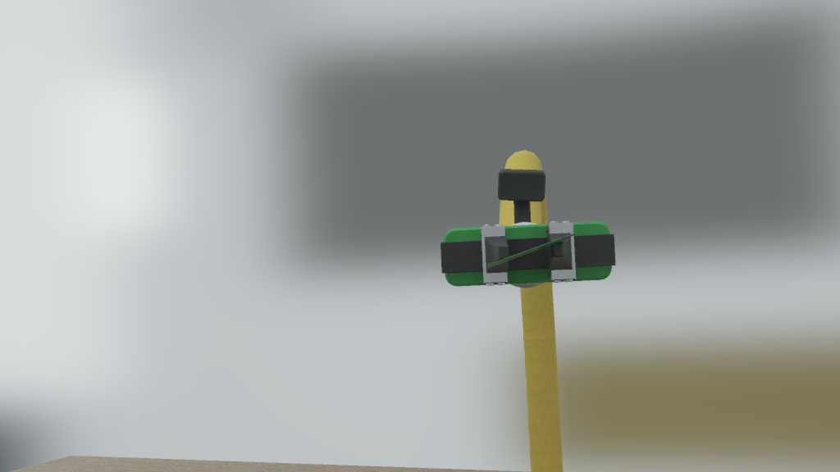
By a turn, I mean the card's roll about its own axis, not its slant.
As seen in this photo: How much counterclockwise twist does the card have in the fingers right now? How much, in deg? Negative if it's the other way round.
+17
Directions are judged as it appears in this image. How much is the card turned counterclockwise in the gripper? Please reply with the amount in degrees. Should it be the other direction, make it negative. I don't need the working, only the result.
+17
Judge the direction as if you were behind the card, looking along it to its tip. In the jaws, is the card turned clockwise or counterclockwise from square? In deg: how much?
clockwise, 17 degrees
